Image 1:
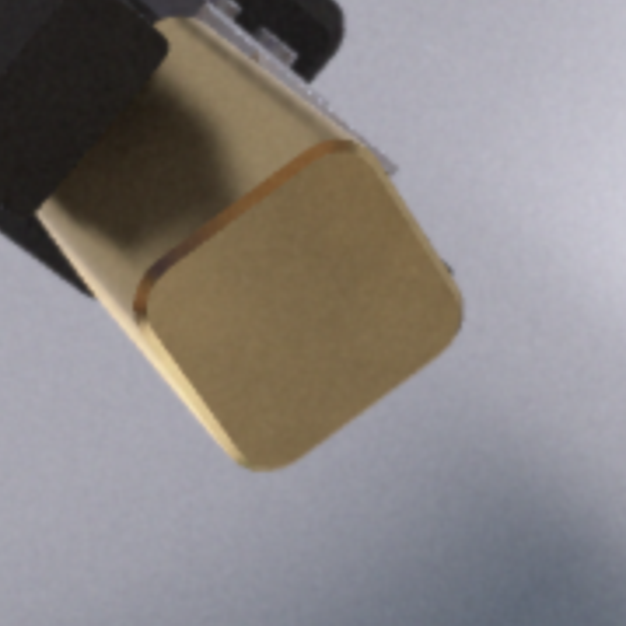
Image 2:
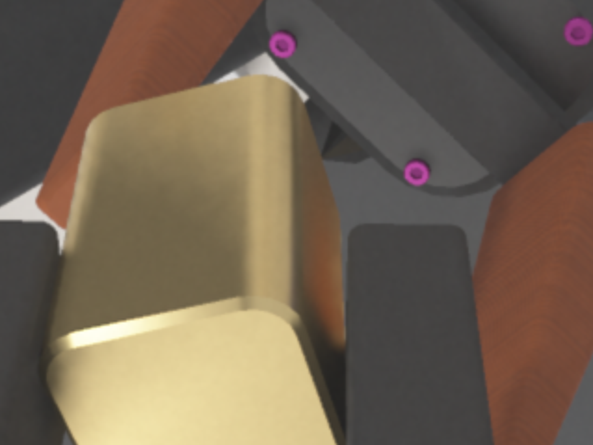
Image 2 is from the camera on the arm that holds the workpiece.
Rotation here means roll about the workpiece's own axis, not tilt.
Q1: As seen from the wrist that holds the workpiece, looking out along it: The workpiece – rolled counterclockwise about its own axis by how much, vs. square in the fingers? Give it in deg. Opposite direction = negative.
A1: 15
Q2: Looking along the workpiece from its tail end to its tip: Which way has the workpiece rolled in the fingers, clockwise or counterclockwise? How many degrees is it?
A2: counterclockwise, 15 degrees
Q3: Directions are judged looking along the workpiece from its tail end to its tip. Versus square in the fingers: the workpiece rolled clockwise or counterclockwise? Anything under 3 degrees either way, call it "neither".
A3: counterclockwise
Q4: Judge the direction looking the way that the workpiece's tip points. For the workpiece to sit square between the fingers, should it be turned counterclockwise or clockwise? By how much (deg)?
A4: clockwise, 15 degrees
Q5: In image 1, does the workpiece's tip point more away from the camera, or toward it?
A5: toward
